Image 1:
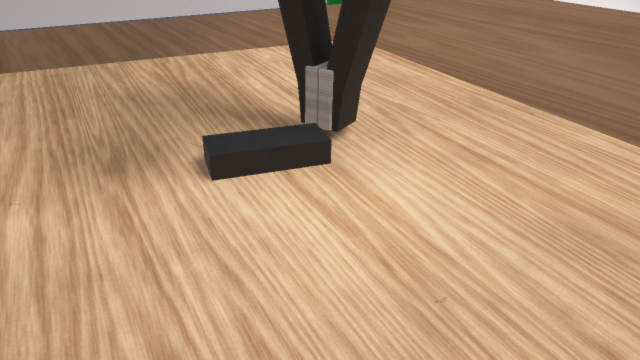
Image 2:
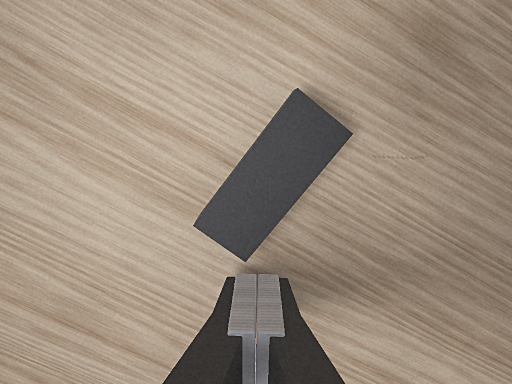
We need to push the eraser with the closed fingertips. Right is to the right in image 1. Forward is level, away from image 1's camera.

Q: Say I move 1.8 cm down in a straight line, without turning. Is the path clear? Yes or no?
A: No
